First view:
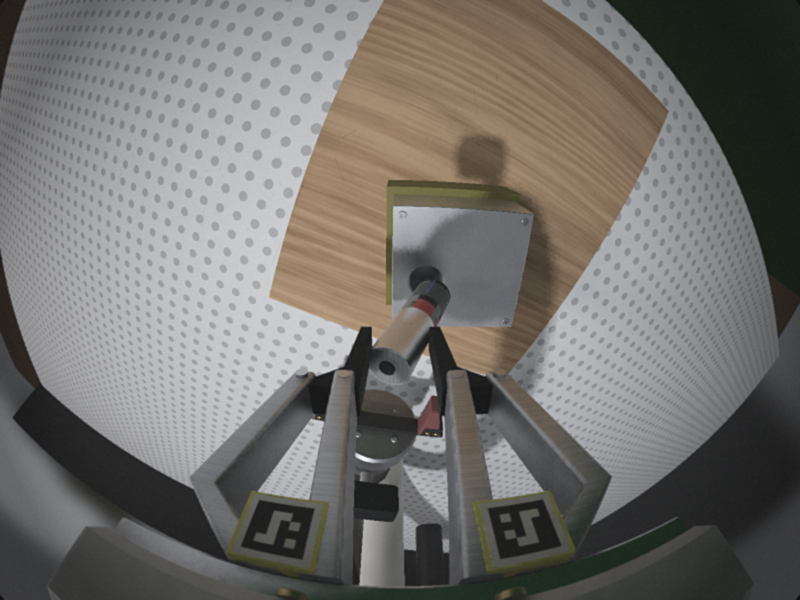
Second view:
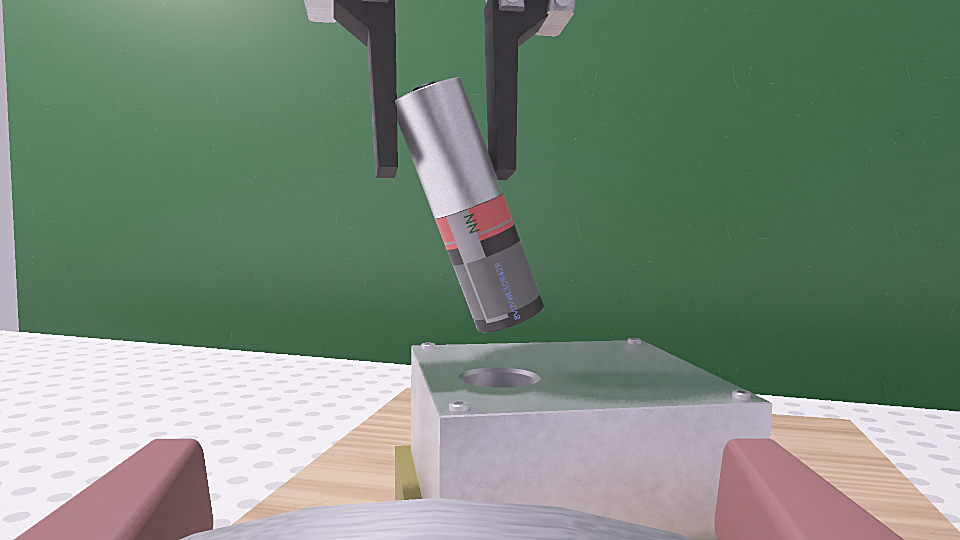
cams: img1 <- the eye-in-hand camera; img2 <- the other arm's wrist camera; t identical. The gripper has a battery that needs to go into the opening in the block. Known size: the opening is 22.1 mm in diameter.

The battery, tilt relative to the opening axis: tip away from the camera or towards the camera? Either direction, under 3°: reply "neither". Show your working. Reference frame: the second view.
If it were straight, the battery would be seen about 81° from end-on
It's seen about 77° from end-on
Its tail end leans 81 - 77 = 4° towards the camera, so its tip points away from the camera
Answer: Away
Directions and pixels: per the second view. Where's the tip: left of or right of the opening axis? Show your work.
Tip at (510, 318), opening at (499, 377)
Gap along the axis ≈ 17.6 mm
Pushed straight in, it lands at (509, 376)
Its miss has a component of 10.5 px right
Scale that way ≈ 3.36 px/mm
Offset = 10.5 / 3.36 = 3.1 mm
Answer: Right
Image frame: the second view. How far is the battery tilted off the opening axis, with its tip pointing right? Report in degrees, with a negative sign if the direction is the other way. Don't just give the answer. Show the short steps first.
Tip at (510, 318)
50 mm back along its center line: (450, 158)
If it were straight, that would be at (513, 147)
The difference has a component of 62.1 px left
At about 3.48 px/mm, that's 62.1 / 3.48 = 17.8 mm
Its tail end leans asin(17.8 / 50) = 21° that way, so its tip points right
Answer: 21
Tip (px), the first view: (433, 294)
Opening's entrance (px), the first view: (426, 281)
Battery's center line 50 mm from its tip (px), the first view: (404, 341)
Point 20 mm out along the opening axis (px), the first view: (428, 296)
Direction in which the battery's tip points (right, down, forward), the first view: [0.37, -0.46, 0.81]
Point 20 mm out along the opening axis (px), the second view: (500, 310)
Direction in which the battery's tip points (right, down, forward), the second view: [0.35, 0.92, 0.15]
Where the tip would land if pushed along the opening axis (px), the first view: (431, 281)
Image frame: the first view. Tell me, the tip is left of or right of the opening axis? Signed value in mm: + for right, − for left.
3.1
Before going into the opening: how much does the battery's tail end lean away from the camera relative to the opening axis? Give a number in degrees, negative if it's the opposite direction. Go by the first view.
-5
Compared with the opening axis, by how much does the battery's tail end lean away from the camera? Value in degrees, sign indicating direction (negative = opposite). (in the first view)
-5
